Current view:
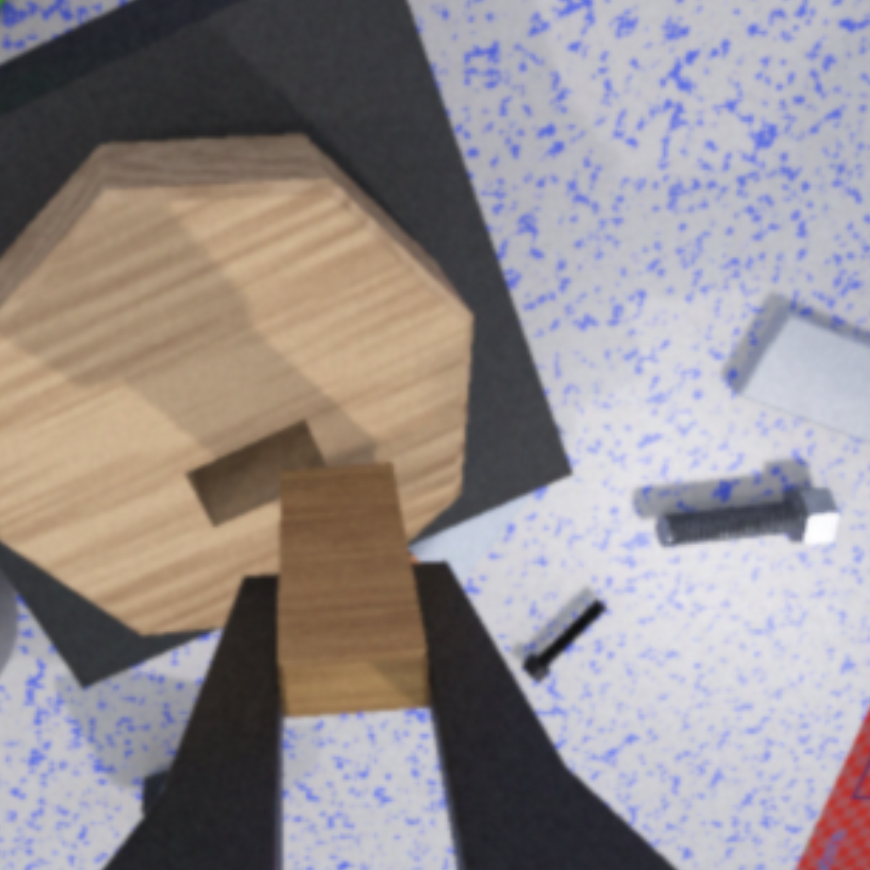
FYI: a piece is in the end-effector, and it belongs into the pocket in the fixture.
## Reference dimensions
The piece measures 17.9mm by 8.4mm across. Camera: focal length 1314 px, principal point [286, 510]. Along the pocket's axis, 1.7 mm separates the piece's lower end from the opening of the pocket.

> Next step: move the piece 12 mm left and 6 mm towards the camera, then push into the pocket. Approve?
Not yet. Tilt the piece's rear end 7 degrees right and 8 degrees away from the camera, pivoting on its tip. Turn it 18 degrees counterclockwise, as seen from its rear end. Then make that move, and guide it straight in.
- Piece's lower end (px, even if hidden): [338, 488]
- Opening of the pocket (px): [258, 474]
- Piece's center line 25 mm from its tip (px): [343, 558]
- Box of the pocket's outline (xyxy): [183, 418, 331, 528]
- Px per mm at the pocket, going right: 6.2
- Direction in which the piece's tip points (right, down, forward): [0.00, -0.42, 0.91]
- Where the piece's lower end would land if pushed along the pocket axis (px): [336, 483]
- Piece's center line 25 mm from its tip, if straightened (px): [369, 573]
